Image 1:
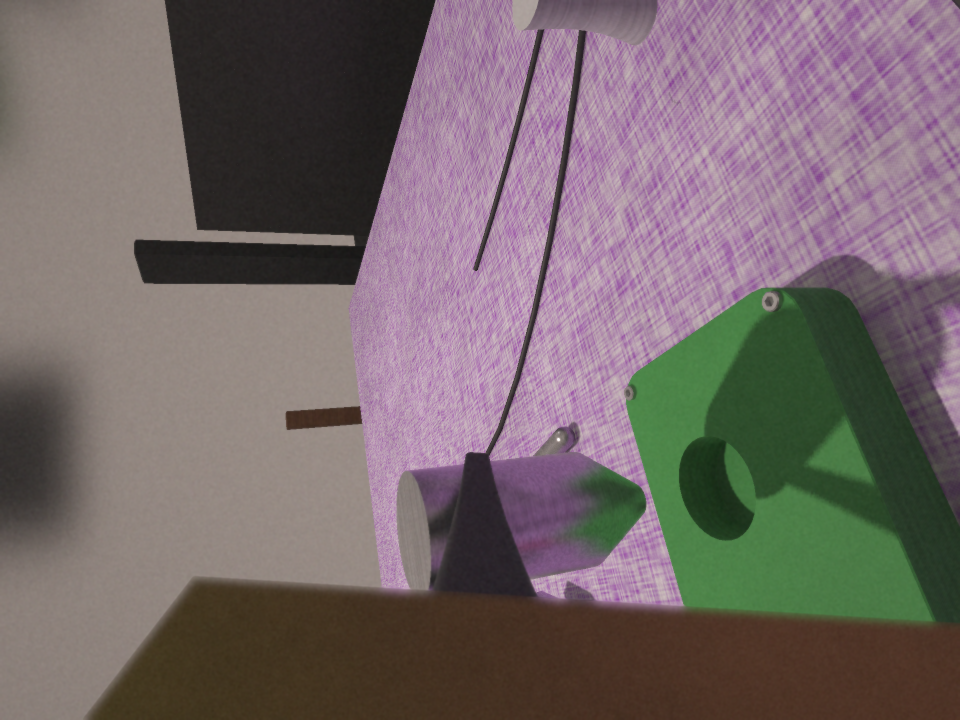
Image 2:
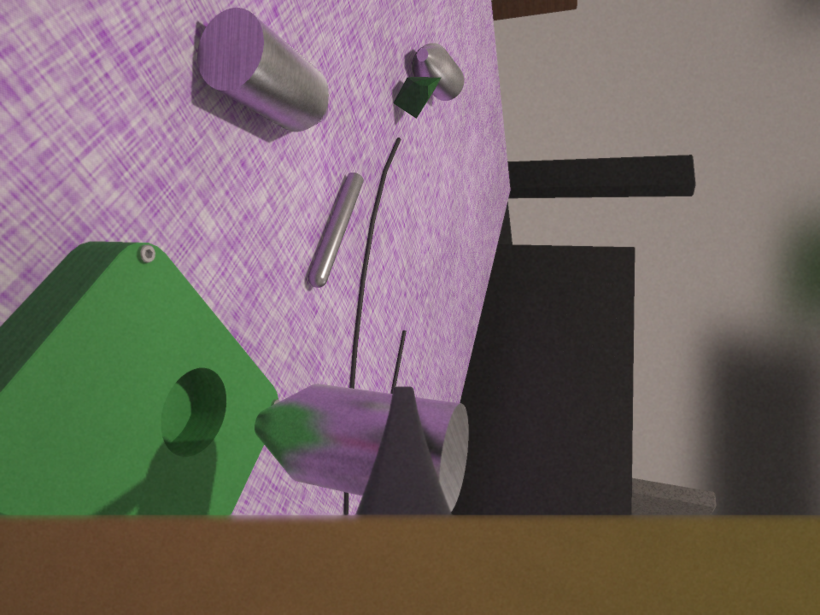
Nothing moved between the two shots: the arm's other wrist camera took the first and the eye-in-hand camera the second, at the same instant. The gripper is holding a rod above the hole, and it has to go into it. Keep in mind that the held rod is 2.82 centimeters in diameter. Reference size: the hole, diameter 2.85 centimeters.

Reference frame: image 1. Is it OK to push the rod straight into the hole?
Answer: Yes. It's lined up and straight, so slide it straight in.
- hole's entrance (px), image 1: (714, 487)
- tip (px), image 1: (636, 499)
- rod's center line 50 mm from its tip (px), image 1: (456, 527)
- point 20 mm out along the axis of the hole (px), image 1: (655, 496)
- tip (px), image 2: (263, 423)
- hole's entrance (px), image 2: (196, 411)
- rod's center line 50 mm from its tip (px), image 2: (417, 450)
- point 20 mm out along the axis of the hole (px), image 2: (247, 420)
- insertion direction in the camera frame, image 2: [-0.93, -0.06, 0.36]
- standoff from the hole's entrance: 26.0 mm
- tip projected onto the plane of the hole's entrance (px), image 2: (196, 411)
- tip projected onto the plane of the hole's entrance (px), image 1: (714, 487)
